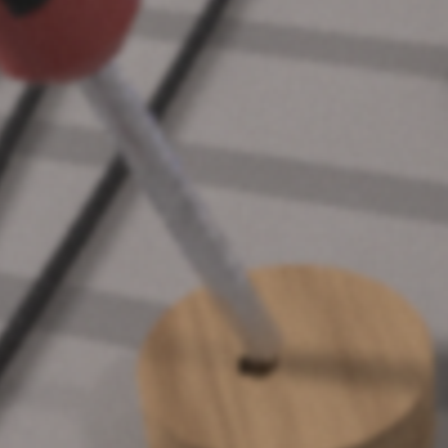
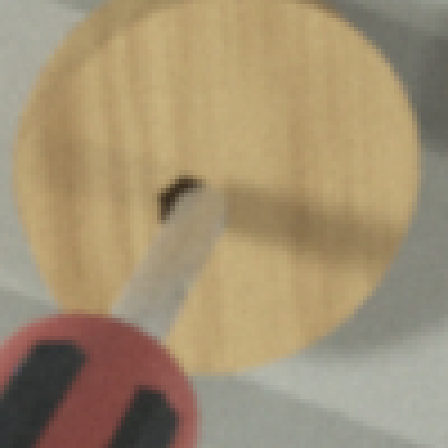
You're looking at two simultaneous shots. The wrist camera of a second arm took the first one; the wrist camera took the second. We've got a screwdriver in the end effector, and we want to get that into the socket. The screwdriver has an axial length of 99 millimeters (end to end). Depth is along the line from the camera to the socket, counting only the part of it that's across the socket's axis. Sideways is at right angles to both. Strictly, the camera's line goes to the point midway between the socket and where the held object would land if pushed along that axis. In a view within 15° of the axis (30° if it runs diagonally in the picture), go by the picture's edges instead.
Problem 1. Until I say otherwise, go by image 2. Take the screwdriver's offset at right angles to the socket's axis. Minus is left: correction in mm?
-1.1 mm

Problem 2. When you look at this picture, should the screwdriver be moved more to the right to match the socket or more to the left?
left

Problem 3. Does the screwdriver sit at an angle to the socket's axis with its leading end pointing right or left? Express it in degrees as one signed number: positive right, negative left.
+17.7
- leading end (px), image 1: (267,348)
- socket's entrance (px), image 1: (258,364)
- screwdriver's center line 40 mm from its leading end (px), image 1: (87,56)
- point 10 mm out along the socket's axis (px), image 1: (250,289)
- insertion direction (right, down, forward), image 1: [0.08, 0.82, 0.57]
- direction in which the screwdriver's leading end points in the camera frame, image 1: [0.41, 0.73, 0.55]
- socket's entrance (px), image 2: (185,204)
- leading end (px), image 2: (204,209)
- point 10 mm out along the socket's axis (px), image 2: (208,243)
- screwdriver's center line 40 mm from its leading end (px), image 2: (96,400)
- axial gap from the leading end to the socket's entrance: 1.8 mm
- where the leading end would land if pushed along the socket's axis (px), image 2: (200,202)
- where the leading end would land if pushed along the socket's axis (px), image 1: (269,362)

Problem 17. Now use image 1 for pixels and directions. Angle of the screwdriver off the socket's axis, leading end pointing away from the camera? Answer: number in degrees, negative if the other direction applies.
+0.7
